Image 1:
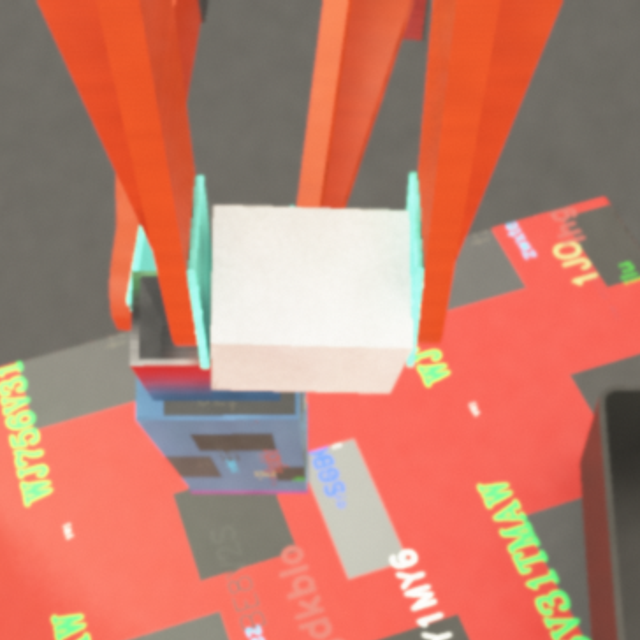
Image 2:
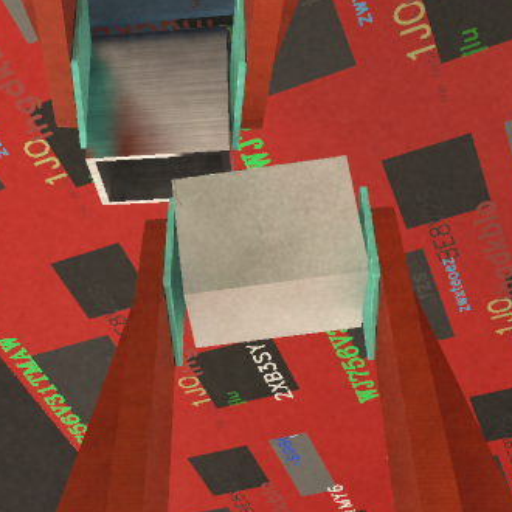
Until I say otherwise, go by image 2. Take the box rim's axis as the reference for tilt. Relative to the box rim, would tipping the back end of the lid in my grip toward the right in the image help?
No

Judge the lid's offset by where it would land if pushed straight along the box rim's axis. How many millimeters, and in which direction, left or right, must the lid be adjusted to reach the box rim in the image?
14.4 mm, left

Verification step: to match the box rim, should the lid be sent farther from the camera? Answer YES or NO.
NO

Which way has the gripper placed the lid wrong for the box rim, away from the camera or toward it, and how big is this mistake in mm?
Away from the camera, 2.0 mm.

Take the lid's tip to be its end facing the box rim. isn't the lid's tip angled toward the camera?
no

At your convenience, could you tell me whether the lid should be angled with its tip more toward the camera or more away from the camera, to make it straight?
Toward

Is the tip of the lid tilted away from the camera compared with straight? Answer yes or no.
yes
